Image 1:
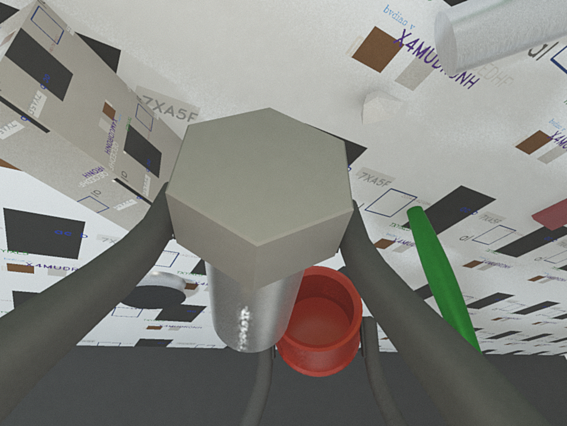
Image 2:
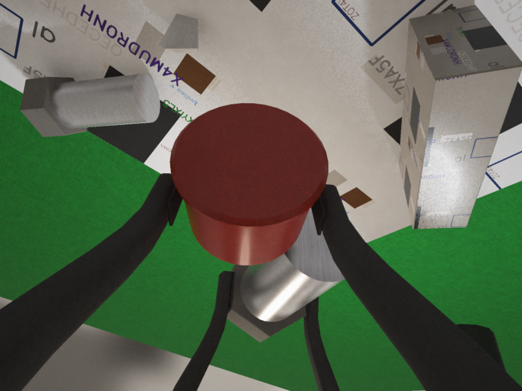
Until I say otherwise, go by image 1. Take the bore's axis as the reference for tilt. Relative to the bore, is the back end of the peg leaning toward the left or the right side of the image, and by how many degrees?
Toward the right side, 11 degrees
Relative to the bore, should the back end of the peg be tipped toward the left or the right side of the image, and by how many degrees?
Toward the left side, 11 degrees
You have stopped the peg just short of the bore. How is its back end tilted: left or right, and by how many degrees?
Right, 11°
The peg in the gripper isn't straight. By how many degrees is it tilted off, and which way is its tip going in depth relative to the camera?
2°, tip away from the camera
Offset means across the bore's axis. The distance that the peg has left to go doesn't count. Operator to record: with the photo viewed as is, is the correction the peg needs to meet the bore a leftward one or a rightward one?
Rightward
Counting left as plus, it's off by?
26.4 mm
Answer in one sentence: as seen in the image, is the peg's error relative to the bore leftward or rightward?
Its error is leftward.
